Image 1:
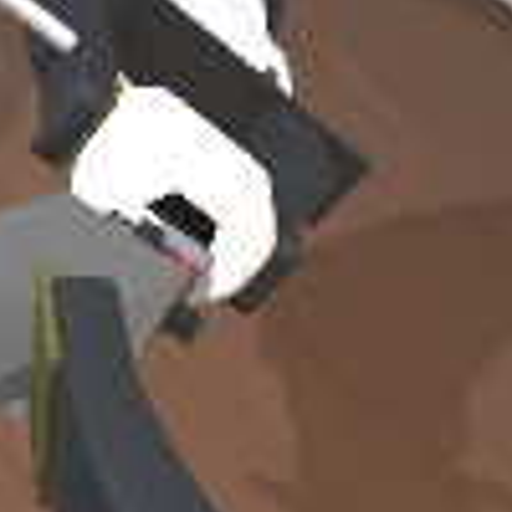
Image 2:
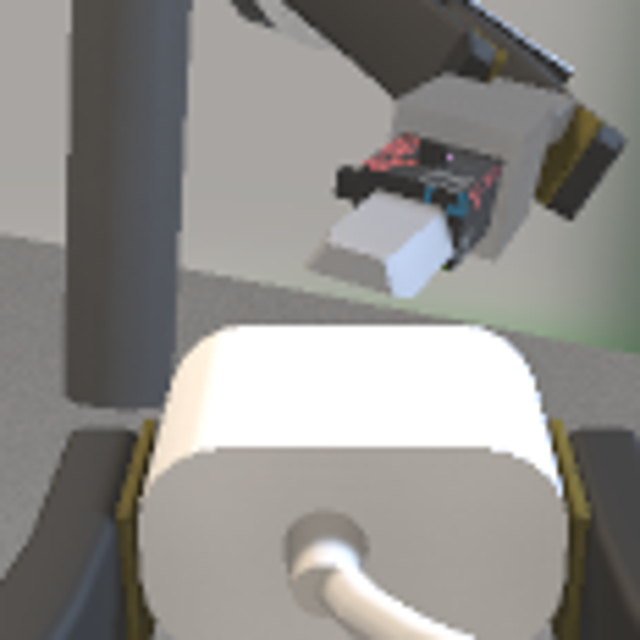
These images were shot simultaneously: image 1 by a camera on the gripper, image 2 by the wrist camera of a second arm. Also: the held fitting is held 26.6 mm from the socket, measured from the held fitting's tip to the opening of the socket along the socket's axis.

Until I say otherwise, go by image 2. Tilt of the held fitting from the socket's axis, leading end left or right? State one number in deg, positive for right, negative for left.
-20
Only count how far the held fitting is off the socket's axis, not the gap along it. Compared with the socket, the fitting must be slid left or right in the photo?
Left
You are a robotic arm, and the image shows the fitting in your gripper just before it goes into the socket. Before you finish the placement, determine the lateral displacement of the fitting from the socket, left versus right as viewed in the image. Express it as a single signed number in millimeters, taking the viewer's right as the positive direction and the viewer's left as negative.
+2 mm
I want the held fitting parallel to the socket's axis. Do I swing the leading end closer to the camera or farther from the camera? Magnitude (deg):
1° farther
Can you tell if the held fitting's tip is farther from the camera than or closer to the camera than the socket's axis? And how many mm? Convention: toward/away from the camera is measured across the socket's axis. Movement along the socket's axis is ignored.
4 mm closer
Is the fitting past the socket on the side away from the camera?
No
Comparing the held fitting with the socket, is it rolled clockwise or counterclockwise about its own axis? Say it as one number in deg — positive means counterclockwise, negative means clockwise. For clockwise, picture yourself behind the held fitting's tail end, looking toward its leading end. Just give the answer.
+10
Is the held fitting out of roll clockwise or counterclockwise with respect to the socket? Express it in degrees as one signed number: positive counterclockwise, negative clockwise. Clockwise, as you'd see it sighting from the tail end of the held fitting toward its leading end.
+10
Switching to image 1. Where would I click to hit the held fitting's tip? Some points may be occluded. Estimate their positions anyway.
(186, 251)
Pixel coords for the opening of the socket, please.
(186, 218)
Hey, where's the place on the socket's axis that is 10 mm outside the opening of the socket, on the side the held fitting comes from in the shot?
(184, 239)
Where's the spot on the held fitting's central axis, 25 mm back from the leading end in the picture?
(122, 279)
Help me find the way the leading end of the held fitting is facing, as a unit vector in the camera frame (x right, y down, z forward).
[0.46, -0.21, 0.86]
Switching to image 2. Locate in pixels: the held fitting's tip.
(353, 267)
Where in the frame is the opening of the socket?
(330, 408)
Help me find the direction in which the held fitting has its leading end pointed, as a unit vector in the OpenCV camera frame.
[-0.34, 0.44, -0.83]
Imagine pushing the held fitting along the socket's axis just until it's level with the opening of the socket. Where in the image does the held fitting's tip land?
(353, 372)
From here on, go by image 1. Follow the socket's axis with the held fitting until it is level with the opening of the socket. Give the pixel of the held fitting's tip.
(190, 193)
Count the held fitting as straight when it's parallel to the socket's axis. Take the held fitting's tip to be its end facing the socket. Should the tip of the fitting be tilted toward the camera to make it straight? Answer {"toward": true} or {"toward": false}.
{"toward": true}
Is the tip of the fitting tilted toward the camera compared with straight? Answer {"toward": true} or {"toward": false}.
{"toward": false}
